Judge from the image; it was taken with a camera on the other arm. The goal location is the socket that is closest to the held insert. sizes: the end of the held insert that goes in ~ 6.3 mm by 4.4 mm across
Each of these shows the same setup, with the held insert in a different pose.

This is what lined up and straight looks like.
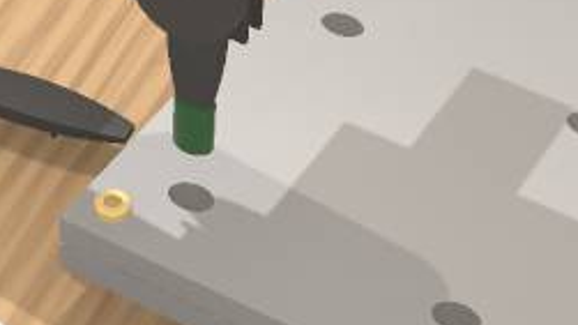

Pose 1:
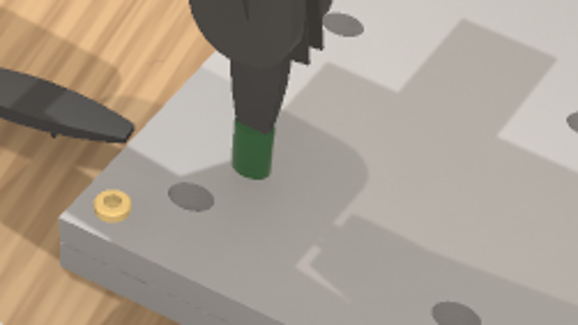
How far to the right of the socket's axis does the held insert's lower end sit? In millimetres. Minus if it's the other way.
8.4
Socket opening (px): [191, 196]
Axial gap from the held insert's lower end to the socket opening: 2.5 mm

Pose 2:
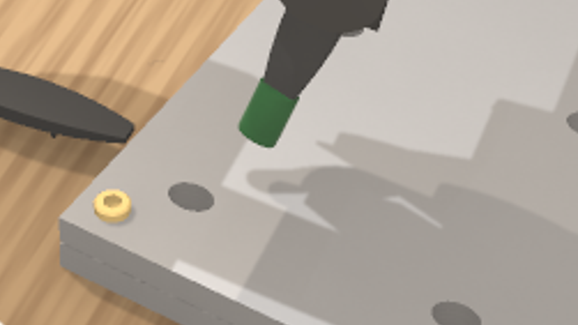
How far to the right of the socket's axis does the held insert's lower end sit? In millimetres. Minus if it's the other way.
8.8
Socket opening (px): [191, 196]
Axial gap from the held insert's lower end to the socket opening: 7.5 mm

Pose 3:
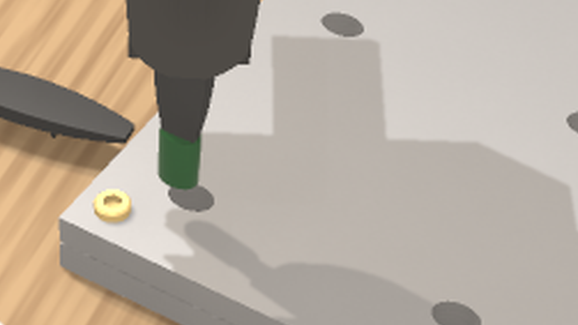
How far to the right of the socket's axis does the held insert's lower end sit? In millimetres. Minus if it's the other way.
-2.0
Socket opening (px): [191, 196]
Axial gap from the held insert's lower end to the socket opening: 7.0 mm

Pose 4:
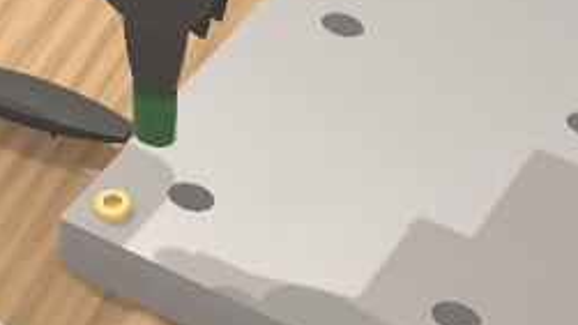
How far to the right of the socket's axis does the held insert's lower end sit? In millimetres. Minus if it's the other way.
-5.4
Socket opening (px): [191, 196]
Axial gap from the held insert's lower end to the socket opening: 19.6 mm

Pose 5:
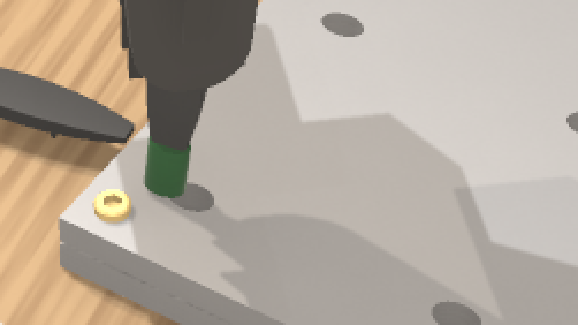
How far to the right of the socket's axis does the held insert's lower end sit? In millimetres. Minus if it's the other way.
-3.9
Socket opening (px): [191, 196]
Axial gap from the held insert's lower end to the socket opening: 0.6 mm

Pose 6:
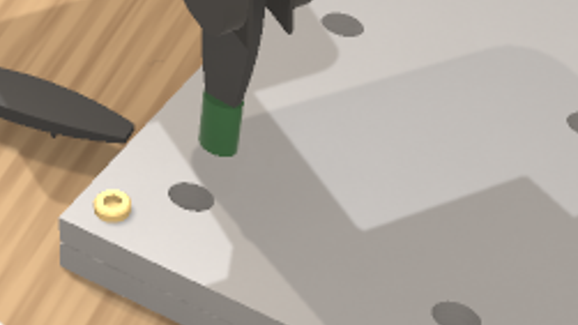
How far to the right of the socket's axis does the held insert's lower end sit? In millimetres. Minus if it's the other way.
3.5
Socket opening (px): [191, 196]
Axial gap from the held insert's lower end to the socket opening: 11.0 mm

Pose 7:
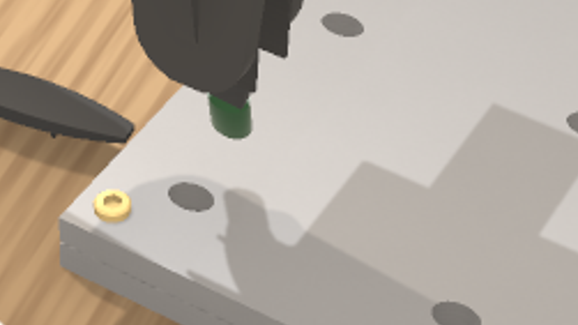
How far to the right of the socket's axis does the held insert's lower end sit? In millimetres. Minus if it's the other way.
5.3
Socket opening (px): [191, 196]
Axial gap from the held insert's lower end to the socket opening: 12.1 mm
